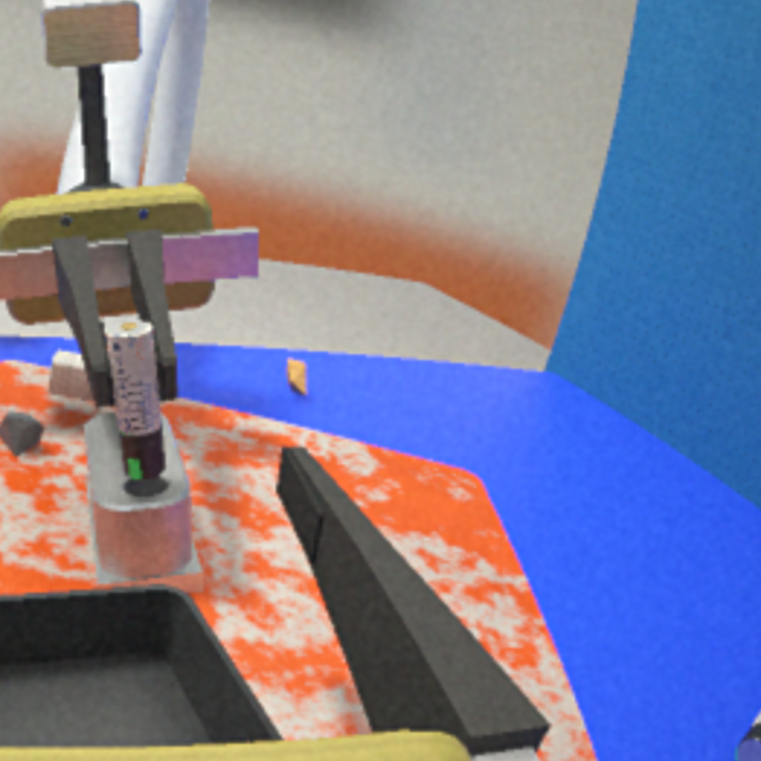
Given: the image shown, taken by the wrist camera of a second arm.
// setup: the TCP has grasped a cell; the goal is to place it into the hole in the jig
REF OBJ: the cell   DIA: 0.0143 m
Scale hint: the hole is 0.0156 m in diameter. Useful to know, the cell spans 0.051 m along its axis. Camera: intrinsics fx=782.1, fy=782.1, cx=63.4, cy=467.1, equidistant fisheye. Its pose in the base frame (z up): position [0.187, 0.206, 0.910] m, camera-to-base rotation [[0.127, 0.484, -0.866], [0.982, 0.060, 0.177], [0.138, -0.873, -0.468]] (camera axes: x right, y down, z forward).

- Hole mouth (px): [145, 484]
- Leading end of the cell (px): [145, 469]
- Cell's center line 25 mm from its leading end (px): [137, 401]
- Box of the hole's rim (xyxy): [122, 473, 168, 496]
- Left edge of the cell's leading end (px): [124, 471]
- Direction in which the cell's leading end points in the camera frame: [0.15, 0.87, 0.48]
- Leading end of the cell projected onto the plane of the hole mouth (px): [146, 487]
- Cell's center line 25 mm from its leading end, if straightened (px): [140, 401]
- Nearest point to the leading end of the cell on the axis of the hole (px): [144, 466]

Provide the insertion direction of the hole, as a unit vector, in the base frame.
[0.02, 0.24, -0.97]

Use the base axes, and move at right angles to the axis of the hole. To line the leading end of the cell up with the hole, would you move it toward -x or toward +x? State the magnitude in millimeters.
2 mm -x

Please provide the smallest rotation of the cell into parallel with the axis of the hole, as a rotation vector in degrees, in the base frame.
[-2, 0, 0]
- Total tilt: 2 degrees
